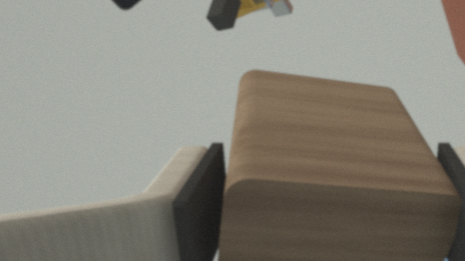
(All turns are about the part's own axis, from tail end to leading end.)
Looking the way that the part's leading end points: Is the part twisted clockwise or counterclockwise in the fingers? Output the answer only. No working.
clockwise

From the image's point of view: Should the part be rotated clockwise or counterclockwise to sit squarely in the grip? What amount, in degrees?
counterclockwise, 11.2 deg
